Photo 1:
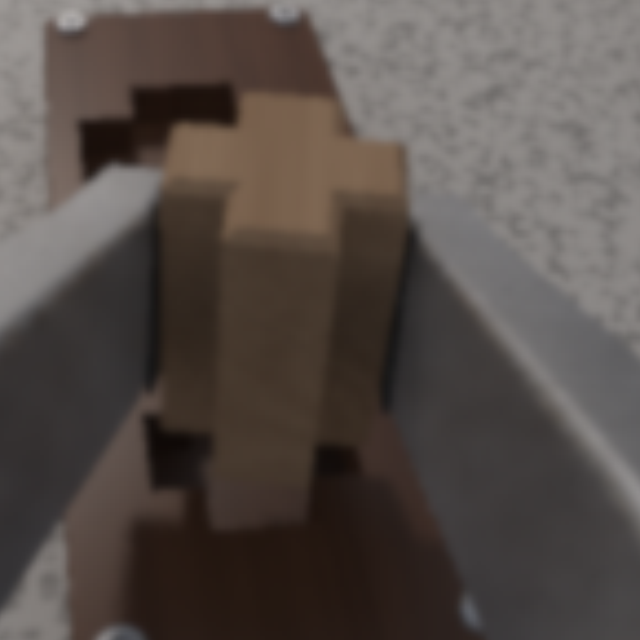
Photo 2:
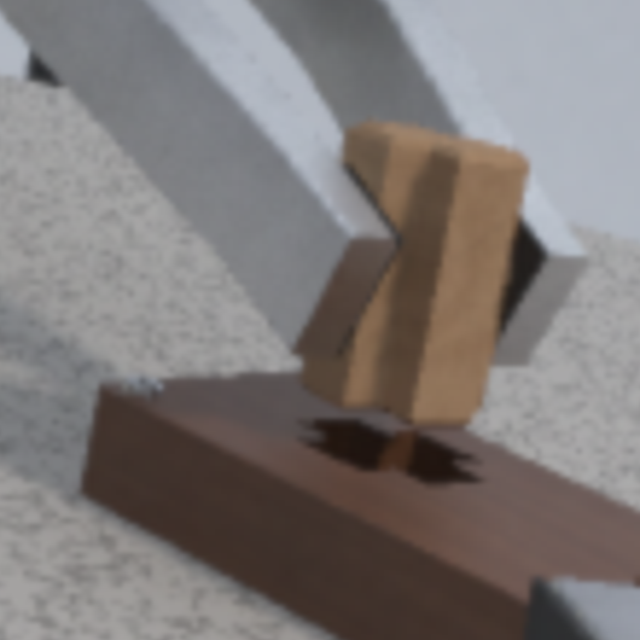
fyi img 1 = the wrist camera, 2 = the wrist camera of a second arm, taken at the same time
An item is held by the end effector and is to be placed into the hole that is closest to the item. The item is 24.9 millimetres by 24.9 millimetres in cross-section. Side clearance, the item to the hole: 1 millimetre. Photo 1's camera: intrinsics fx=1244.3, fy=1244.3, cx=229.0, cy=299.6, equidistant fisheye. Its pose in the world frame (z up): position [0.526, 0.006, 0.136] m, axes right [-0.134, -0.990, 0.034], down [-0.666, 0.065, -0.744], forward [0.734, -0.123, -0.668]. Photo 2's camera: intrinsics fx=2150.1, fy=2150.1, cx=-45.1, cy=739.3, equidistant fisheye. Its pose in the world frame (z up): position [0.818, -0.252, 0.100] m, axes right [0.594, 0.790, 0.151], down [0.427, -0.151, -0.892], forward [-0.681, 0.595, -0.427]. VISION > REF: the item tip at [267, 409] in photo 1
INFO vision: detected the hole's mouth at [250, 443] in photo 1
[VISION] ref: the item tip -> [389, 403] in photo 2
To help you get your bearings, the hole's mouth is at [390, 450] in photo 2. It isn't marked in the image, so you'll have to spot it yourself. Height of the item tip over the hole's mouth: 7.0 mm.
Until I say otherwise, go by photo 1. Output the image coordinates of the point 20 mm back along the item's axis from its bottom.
[277, 292]
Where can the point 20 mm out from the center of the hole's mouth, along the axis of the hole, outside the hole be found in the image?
[258, 329]
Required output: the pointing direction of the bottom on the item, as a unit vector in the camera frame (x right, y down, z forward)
[-0.03, 0.71, 0.70]
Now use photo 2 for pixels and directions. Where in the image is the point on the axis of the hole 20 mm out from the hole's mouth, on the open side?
[420, 319]
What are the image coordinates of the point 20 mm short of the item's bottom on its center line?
[415, 268]
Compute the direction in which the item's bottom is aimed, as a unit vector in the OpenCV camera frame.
[-0.13, 0.91, 0.39]
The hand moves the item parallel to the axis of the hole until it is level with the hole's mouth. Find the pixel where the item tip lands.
[379, 449]
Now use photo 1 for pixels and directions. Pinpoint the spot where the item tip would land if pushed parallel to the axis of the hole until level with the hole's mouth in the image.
[264, 446]
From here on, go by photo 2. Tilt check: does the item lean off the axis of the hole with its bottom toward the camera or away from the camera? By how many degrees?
2° toward
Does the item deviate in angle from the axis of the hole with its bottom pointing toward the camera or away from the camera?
toward
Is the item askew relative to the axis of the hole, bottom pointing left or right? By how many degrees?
2° right
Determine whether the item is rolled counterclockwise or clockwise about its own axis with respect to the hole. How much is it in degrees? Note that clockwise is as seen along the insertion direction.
13° clockwise
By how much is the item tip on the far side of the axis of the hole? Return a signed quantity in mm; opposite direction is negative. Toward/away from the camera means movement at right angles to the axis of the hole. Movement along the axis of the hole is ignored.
-0.8
